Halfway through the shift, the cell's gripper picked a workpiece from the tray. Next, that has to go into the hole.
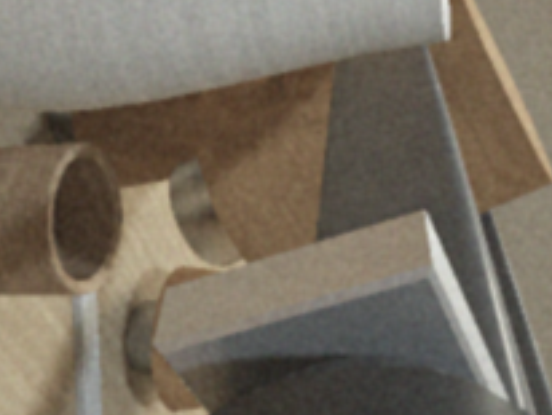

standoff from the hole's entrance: 28.6 mm
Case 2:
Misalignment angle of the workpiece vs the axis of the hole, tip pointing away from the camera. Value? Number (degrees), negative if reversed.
7
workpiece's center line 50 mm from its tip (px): [402, 123]
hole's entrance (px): [88, 217]
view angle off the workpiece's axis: 64°
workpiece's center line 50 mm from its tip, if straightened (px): [426, 209]
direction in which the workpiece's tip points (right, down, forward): [-0.87, 0.42, 0.25]
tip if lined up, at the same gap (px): [205, 214]
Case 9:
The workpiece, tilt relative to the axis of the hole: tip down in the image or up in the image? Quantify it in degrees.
down, 21°
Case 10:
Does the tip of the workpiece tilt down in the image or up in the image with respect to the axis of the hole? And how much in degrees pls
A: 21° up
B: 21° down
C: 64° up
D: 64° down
B
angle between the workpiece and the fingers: 91°
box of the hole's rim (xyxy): [54, 156, 117, 281]
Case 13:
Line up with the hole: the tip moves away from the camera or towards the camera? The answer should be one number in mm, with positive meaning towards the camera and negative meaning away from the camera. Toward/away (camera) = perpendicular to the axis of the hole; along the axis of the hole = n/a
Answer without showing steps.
-2.4
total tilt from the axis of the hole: 22°
